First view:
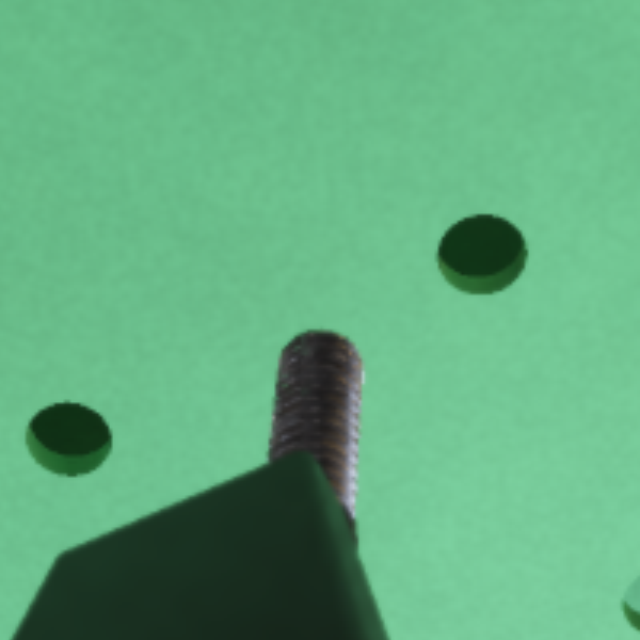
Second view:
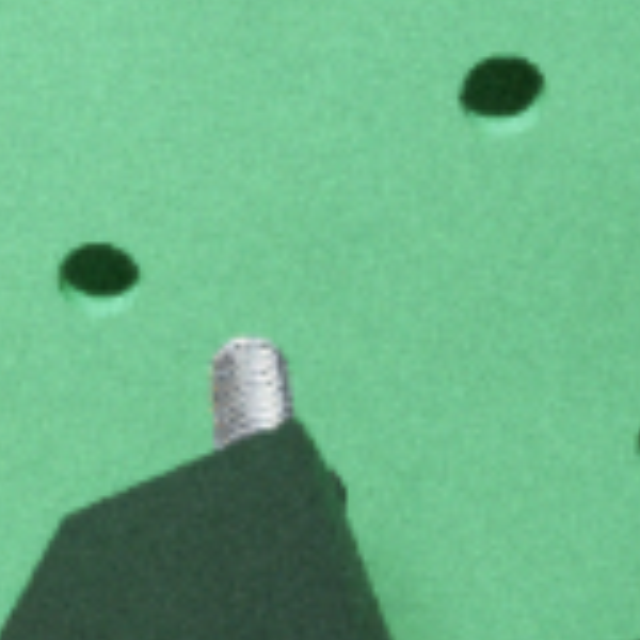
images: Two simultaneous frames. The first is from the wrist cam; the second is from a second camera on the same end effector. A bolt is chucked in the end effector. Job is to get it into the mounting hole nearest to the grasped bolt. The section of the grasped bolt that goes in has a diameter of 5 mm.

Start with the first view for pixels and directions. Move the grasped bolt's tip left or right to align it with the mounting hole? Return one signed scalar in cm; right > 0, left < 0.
1.01
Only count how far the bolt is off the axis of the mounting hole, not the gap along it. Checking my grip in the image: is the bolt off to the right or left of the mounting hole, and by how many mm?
Left, 10.1 mm
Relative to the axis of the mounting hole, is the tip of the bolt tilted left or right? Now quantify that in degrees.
right, 3°
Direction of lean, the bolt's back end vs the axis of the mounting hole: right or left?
left
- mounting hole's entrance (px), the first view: (482, 255)
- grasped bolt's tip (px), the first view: (321, 363)
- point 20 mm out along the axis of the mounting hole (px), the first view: (508, 420)
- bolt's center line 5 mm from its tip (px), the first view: (317, 409)
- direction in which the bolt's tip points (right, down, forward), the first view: [0.06, -0.52, 0.85]
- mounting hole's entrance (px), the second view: (99, 279)
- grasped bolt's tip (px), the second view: (249, 369)
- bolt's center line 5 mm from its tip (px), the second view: (253, 409)
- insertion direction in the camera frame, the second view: [0.00, -0.50, 0.87]
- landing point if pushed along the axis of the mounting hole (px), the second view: (251, 273)
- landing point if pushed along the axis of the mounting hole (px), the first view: (318, 262)
